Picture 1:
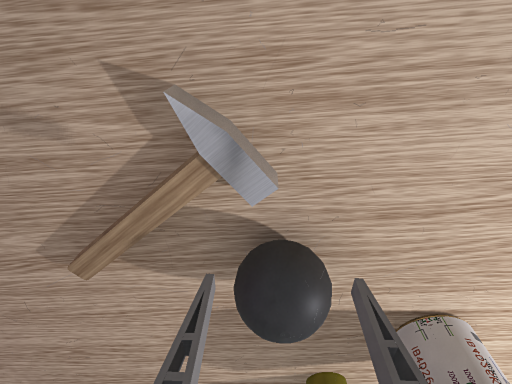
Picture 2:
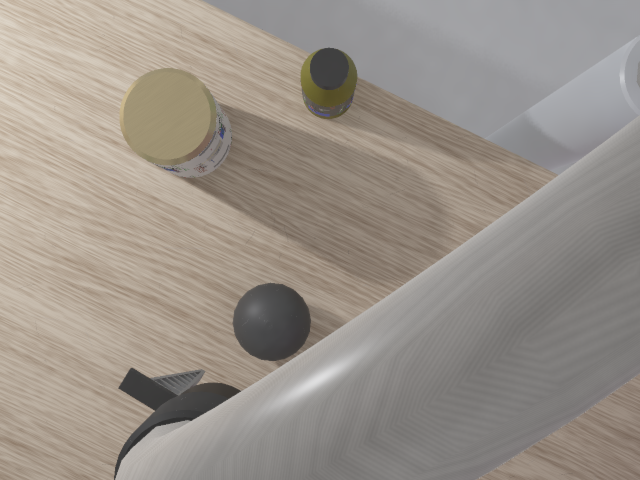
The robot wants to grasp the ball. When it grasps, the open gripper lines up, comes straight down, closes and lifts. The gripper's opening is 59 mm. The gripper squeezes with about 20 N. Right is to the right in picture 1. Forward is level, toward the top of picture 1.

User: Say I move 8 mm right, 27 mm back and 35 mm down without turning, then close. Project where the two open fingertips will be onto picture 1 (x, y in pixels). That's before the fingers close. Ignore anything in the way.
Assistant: (240, 265) and (341, 268)

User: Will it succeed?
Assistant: No.
